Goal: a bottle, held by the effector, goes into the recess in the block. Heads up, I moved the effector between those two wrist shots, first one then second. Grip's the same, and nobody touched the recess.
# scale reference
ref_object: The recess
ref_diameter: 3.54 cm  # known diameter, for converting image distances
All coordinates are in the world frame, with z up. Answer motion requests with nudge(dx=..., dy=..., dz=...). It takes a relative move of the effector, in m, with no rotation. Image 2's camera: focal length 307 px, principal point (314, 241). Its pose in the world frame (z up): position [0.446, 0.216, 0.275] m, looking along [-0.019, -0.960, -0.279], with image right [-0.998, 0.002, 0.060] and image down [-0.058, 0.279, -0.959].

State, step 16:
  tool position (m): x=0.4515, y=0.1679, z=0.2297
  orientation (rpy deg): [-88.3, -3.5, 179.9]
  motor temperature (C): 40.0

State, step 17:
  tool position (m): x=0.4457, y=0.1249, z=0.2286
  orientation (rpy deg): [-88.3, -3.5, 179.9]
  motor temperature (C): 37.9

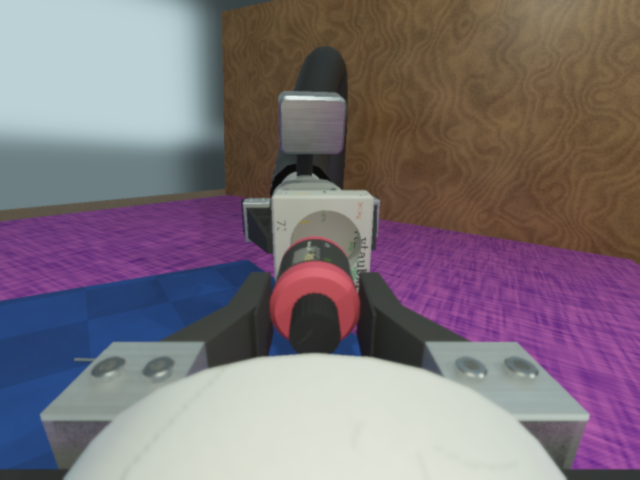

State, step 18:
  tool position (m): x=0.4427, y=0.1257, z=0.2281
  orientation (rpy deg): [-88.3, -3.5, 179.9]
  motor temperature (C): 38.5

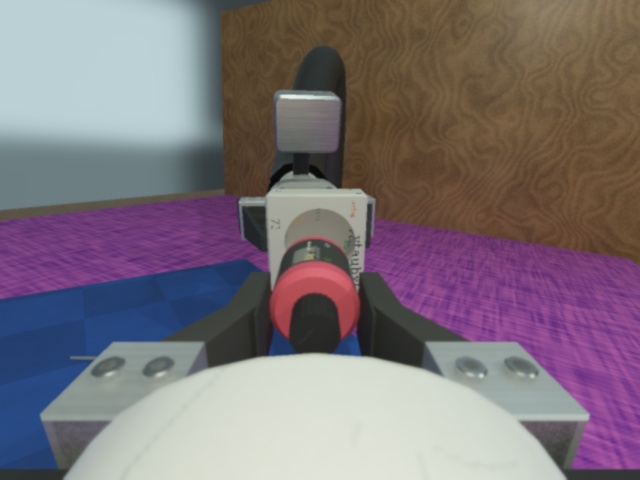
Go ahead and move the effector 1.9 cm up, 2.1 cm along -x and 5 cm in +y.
nudge(dx=-0.0210, dy=0.0500, dz=0.0190)
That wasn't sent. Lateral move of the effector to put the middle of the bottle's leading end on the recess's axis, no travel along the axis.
nudge(dx=-0.0023, dy=0.0001, dz=0.0019)
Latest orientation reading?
[-88.3, -3.5, 179.9]
